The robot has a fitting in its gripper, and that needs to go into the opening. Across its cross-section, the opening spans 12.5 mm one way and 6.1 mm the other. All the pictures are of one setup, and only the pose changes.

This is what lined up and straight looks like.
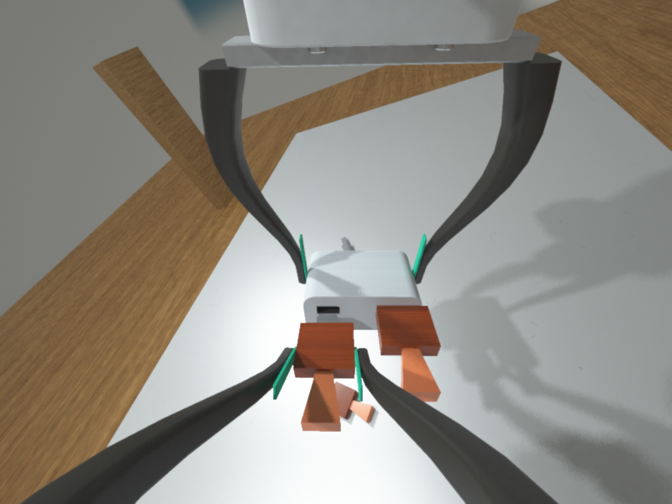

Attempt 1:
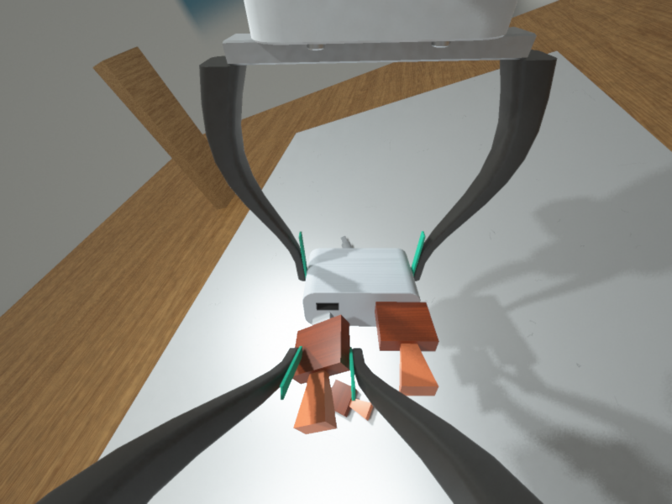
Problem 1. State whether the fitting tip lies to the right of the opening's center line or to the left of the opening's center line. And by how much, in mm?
left, 1.6 mm
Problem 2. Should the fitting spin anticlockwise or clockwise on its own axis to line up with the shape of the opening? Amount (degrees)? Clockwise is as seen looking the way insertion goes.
clockwise, 31°

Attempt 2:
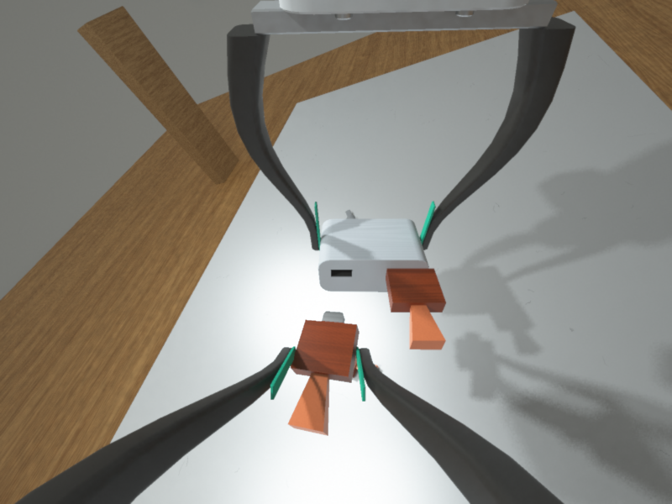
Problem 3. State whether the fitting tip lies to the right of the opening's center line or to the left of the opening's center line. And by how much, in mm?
left, 3.1 mm
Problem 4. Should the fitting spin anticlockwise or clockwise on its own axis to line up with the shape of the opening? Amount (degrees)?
clockwise, 10°
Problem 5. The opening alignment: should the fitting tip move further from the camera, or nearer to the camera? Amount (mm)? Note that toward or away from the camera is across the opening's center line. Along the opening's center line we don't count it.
nearer, 2.3 mm

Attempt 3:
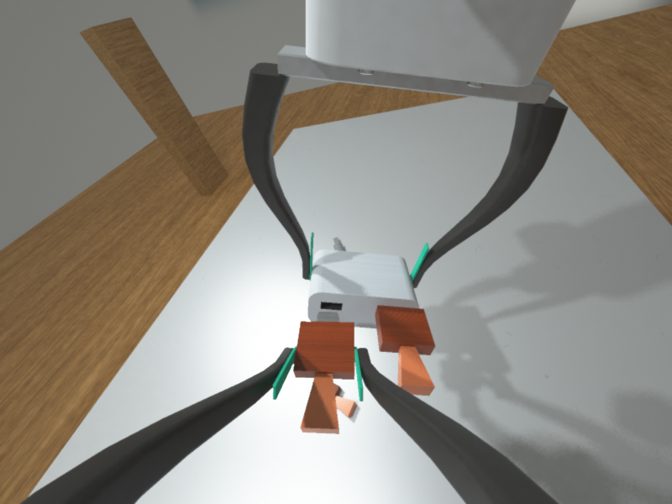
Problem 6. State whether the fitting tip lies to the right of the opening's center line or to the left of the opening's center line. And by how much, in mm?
left, 1.4 mm
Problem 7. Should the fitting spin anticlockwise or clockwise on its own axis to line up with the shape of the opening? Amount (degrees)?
clockwise, 6°
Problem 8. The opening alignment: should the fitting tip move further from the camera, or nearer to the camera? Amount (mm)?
further, 7.2 mm

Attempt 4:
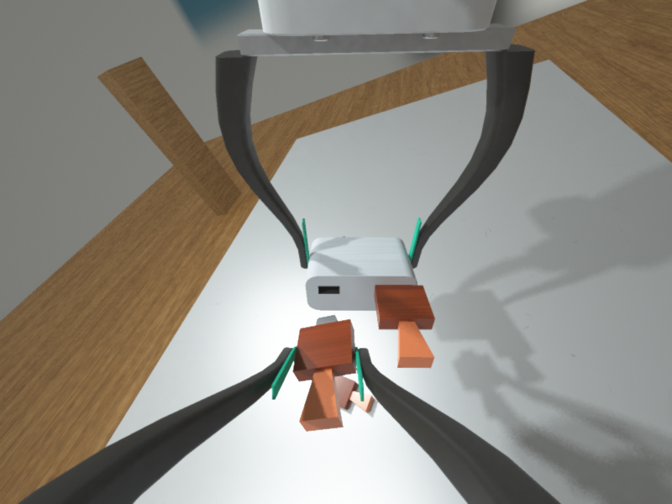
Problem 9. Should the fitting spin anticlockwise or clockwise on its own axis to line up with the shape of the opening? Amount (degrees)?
clockwise, 15°
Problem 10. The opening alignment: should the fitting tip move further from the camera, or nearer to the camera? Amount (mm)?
nearer, 4.6 mm

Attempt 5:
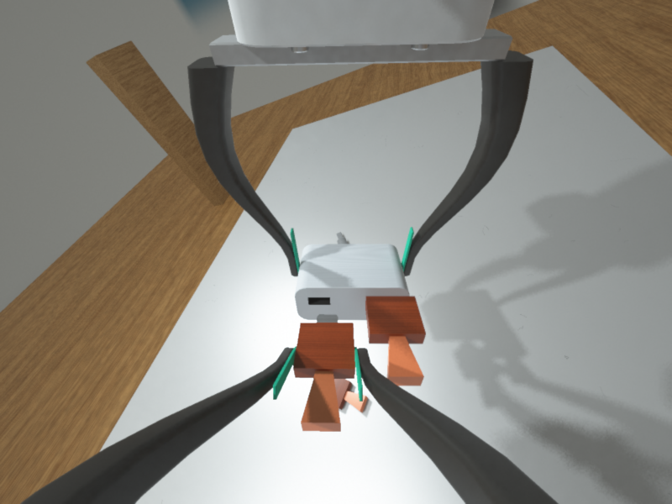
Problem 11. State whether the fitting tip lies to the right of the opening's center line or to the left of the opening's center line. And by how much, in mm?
right, 5.3 mm
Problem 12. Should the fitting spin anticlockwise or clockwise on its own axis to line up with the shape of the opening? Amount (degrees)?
0°

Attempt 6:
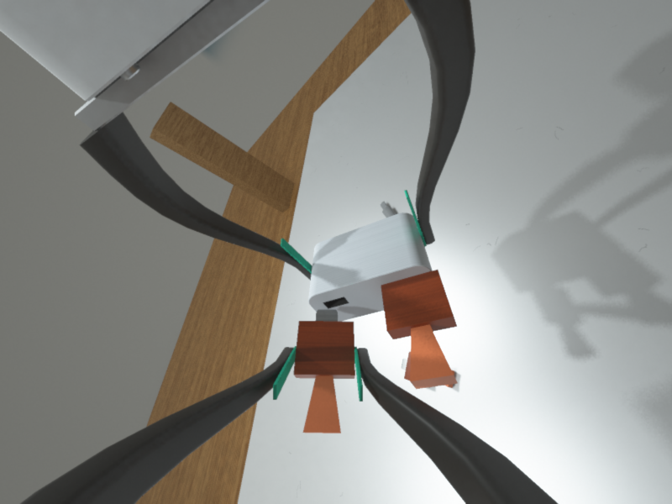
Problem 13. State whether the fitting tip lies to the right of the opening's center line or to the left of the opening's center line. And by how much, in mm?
left, 4.3 mm
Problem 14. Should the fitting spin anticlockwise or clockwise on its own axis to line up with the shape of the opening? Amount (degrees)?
anticlockwise, 25°
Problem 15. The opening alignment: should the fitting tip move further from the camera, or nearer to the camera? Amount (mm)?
nearer, 1.7 mm

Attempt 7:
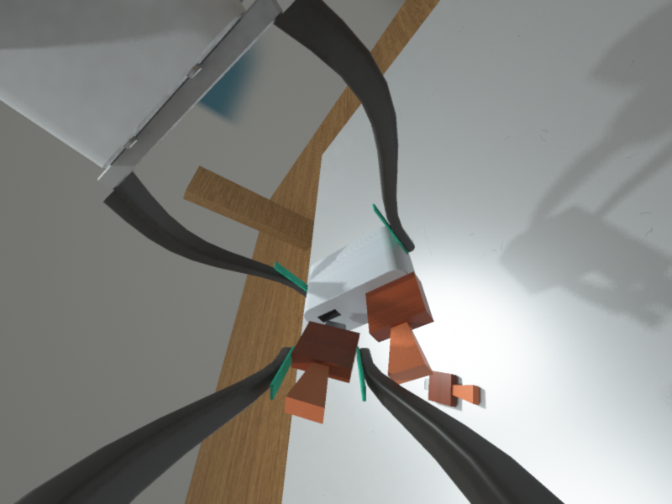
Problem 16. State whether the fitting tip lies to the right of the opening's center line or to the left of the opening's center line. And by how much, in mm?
right, 4.3 mm
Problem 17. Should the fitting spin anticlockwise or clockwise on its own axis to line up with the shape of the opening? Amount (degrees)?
anticlockwise, 39°
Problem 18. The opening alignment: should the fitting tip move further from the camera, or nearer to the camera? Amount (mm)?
nearer, 0.6 mm
